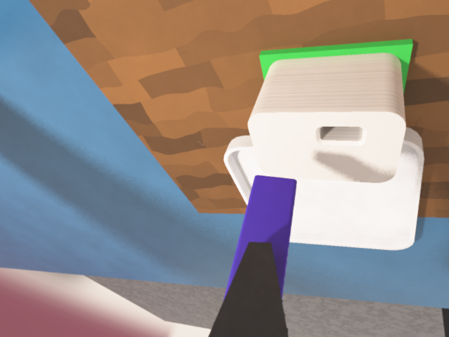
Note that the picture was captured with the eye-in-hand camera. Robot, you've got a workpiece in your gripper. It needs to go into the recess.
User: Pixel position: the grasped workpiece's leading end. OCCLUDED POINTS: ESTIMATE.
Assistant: (275, 181)

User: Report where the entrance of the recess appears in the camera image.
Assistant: (340, 136)

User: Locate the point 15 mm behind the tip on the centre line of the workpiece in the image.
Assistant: (269, 213)

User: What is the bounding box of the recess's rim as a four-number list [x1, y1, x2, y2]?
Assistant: [319, 128, 363, 143]

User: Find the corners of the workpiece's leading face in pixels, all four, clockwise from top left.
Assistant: (256, 174), (295, 178), (294, 187), (257, 183)

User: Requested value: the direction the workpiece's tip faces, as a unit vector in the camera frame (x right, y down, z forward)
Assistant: [0.20, -0.75, 0.63]

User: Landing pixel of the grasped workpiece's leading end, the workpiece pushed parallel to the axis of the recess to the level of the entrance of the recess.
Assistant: (288, 131)

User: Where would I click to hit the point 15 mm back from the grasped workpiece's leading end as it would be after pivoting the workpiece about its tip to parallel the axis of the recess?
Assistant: (267, 213)

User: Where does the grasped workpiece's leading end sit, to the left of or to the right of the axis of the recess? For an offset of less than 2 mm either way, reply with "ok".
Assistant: left

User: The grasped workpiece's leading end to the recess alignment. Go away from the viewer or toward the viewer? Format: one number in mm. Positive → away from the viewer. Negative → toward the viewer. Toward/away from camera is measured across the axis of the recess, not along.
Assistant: -2.1

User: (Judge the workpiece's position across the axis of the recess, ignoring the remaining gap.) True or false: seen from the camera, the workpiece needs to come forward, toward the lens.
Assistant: True

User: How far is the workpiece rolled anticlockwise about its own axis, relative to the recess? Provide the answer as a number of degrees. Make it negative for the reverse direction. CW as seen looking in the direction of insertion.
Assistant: -8.4

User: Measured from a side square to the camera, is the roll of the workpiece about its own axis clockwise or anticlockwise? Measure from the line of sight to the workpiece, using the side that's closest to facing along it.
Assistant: anticlockwise

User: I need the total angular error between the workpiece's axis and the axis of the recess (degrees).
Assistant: 3.8°
